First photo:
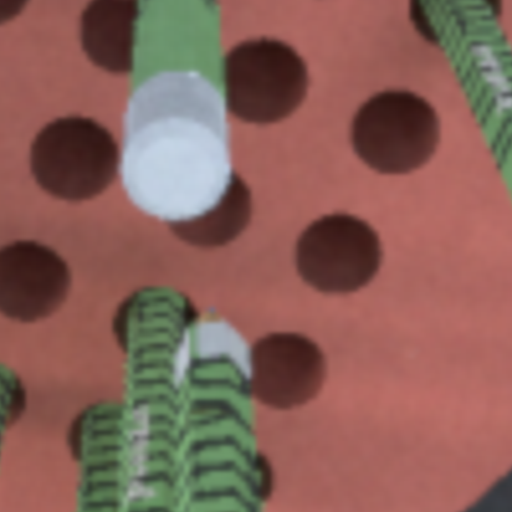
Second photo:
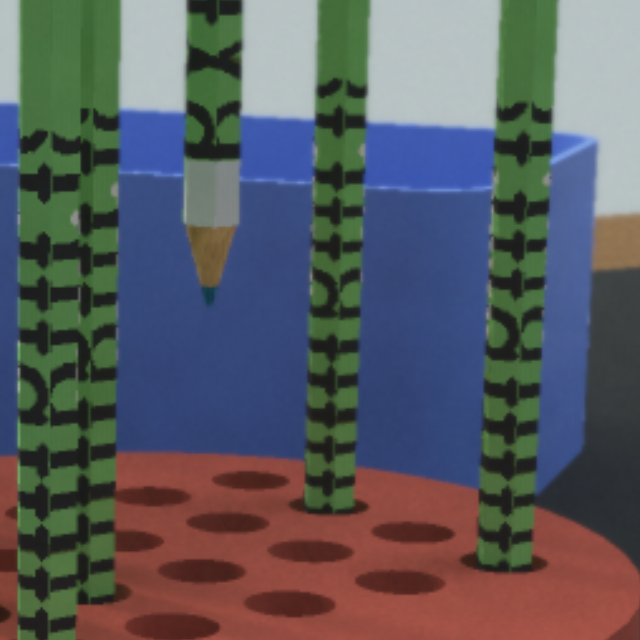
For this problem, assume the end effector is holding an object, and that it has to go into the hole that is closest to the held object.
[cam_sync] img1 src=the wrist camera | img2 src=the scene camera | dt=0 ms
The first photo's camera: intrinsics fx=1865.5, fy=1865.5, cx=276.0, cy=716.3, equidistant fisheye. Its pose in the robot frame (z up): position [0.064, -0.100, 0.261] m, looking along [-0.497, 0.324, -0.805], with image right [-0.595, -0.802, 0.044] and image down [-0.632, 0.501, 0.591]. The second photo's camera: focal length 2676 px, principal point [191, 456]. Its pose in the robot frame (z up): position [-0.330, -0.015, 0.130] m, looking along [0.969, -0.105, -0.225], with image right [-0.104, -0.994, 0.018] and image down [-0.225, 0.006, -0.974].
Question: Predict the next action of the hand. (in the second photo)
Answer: It's lined up and straight, so guide it straight in.
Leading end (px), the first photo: [211, 311]
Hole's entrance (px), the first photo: [208, 206]
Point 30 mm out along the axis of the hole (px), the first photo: [211, 300]
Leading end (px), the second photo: [209, 305]
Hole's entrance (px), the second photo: [202, 571]
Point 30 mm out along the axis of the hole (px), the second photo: [206, 338]
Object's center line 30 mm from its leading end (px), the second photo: [213, 62]
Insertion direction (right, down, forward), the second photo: [-0.02, 0.97, 0.22]
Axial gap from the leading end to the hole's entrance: 34.1 mm
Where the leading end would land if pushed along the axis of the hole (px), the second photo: [204, 570]
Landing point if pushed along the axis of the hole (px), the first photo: [207, 202]
